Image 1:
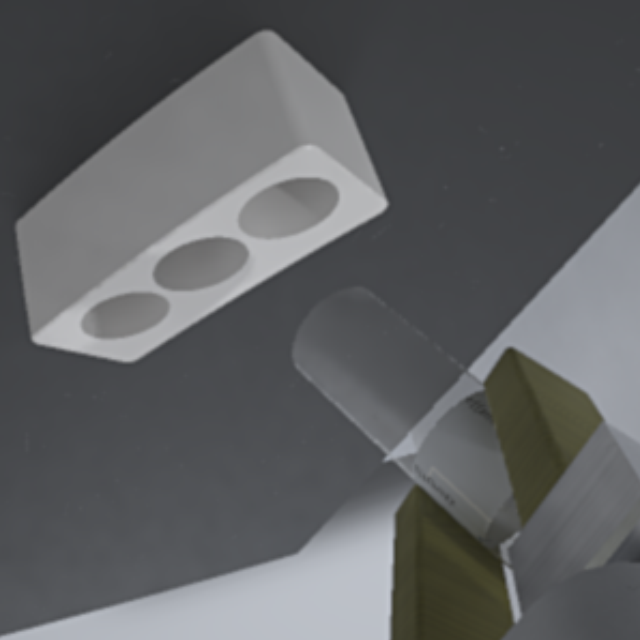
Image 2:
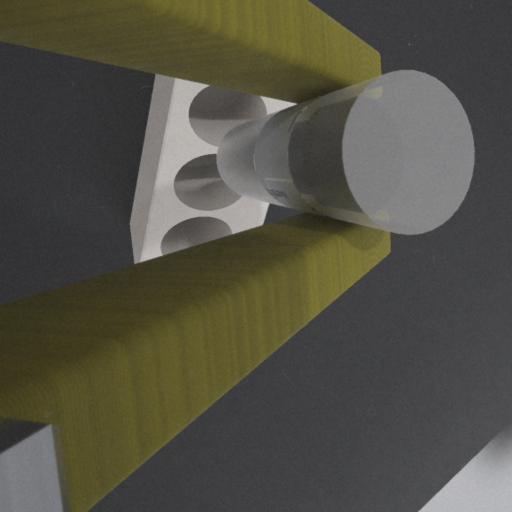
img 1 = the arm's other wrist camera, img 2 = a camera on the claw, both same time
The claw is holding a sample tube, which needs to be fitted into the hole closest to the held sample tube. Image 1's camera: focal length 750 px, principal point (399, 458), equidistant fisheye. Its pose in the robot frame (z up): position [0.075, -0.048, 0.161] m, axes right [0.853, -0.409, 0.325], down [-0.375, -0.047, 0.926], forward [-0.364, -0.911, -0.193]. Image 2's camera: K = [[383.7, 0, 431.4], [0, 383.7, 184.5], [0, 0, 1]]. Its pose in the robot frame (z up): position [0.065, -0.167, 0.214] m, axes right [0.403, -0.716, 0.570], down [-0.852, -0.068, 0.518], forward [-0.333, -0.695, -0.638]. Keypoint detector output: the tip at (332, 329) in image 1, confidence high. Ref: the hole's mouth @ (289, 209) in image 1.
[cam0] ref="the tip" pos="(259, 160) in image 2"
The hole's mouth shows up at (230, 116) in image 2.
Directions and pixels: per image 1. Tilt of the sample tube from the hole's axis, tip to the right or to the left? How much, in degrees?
Left, 24°
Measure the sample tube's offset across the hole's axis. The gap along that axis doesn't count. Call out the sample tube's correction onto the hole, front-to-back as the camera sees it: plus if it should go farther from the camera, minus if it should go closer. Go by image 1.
-1 mm
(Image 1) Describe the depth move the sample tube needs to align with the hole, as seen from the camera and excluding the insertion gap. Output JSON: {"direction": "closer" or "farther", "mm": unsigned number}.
{"direction": "closer", "mm": 1}
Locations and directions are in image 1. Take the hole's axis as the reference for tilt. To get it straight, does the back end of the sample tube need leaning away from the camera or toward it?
Away from the camera
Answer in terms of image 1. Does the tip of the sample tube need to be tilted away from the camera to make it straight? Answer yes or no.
no
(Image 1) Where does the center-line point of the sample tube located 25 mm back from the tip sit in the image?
(394, 383)
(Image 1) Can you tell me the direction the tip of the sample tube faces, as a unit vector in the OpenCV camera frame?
[-0.66, -0.62, 0.42]
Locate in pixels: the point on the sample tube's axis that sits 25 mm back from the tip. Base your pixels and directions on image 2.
(282, 159)
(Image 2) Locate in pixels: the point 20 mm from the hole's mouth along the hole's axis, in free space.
(242, 136)
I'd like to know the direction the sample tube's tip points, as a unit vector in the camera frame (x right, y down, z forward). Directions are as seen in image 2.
[-0.63, -0.04, 0.77]
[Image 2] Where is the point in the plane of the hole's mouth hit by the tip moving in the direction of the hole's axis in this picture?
(233, 116)
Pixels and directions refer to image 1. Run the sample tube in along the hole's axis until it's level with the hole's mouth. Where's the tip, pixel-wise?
(292, 210)
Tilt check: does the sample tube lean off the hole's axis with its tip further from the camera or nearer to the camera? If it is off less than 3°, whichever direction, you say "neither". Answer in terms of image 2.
Further
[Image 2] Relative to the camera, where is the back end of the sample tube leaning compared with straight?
Toward the camera
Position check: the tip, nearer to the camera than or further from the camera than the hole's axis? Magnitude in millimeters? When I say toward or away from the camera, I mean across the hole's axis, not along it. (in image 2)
Further, 1 mm
